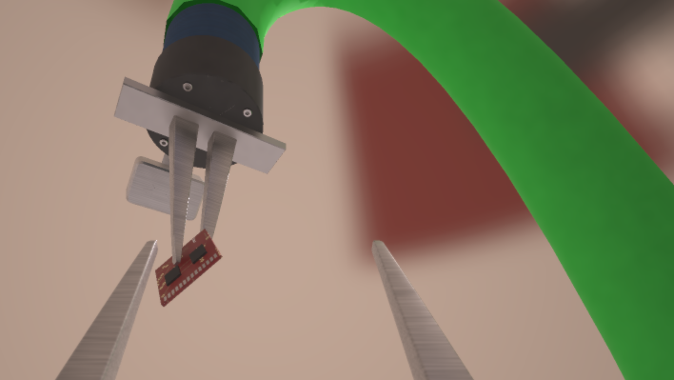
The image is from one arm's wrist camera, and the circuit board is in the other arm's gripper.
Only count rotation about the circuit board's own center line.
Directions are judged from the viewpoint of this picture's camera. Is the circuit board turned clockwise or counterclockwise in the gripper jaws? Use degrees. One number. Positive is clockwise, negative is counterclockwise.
31

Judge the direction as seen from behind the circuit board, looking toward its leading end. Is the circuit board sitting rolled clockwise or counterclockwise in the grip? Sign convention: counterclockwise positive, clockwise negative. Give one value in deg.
31

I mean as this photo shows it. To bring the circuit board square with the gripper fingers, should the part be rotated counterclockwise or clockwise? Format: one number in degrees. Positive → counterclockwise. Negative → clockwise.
31

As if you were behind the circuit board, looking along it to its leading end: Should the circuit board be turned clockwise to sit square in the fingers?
Yes
